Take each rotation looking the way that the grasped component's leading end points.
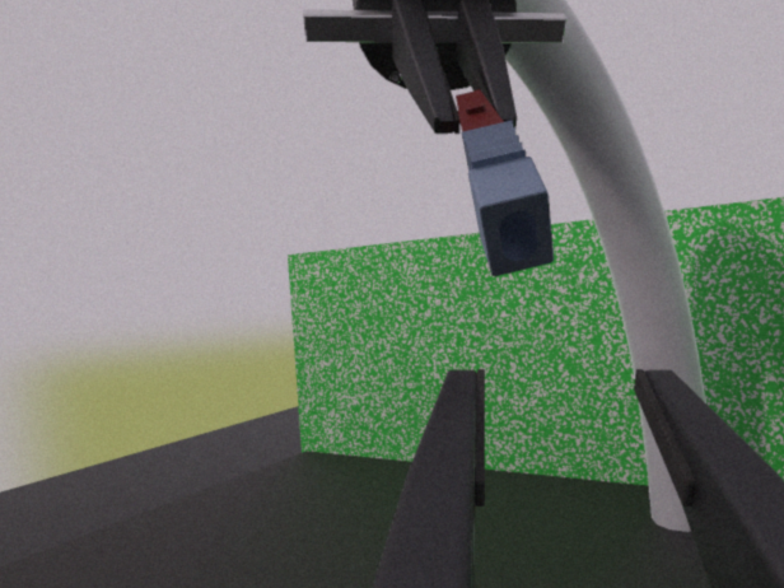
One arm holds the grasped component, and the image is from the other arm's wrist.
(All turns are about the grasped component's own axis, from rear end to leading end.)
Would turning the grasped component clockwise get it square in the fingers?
no
